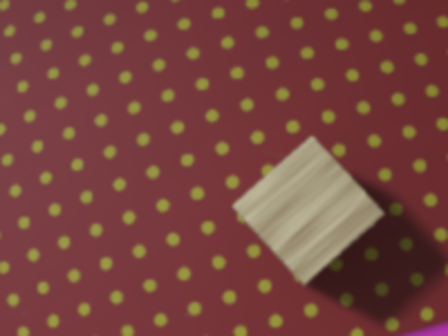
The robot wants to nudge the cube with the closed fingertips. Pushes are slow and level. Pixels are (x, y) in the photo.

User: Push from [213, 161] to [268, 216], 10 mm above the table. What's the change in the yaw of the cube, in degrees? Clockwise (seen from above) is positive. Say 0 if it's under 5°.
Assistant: -15
